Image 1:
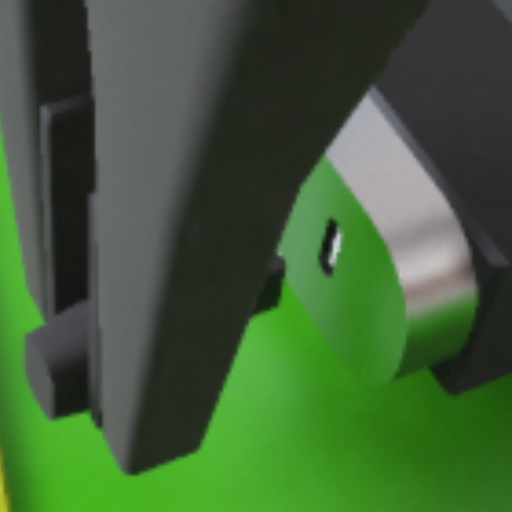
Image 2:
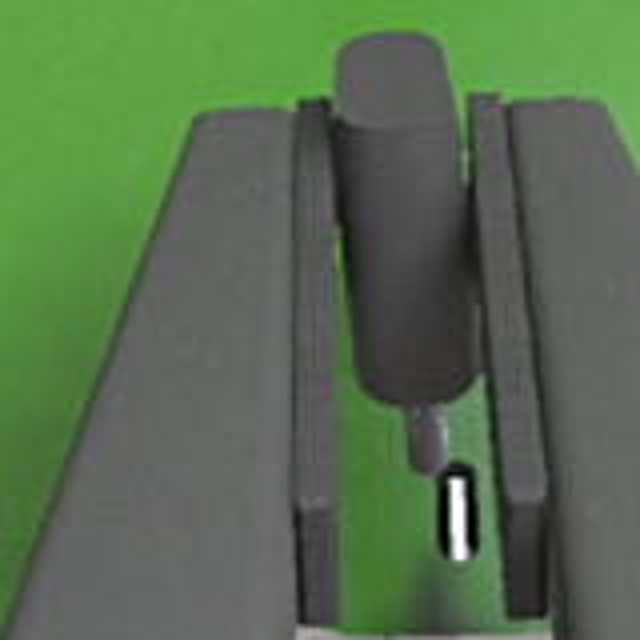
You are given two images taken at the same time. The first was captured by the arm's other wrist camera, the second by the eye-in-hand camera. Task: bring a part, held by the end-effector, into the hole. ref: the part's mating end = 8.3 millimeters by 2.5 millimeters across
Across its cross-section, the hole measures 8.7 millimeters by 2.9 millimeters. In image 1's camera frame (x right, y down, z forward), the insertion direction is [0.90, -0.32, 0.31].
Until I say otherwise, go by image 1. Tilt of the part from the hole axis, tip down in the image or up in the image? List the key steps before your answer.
Tip at x=277, y=278
20 mm back along its center line: x=107, y=349
If it were straight, that would be at x=104, y=341
The difference has a component of 8.2 px down in the image
At about 9.99 px/mm, that's 8.2 / 9.99 = 0.8 mm
Its tail end leans asin(0.8 / 20) = 2° that way, so its tip points up in the image
Final answer: up

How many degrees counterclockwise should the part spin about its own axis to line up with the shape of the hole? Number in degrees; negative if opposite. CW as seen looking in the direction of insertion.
-1

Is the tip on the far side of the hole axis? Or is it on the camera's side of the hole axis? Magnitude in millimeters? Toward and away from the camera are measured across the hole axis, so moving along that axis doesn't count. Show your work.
Image 1: tip at x=277, y=278, hole at x=330, y=248
Image 2: tip at x=425, y=431, hole at x=457, y=509
Let g be the gap along the axis, d the offset away from image 1's camera, and s the offset downward in image 1
s ≈ 1.2 mm
In image 1 it looks 6.2 mm out along the axis: 0.91 g + 0.42 d = 6.2
In image 2 it looks -1.8 mm across the axis (right is positive): 0.52 d - 0.85 s = -1.8
Solving: g = 7.5 mm, d = -1.5 mm
Final answer: camera's side, 1.5 mm
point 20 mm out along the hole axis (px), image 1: x=162, y=308
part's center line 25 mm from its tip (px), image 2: x=394, y=113
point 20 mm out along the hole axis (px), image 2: x=445, y=271
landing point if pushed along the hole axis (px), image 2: x=430, y=518
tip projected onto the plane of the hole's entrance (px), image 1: x=339, y=256
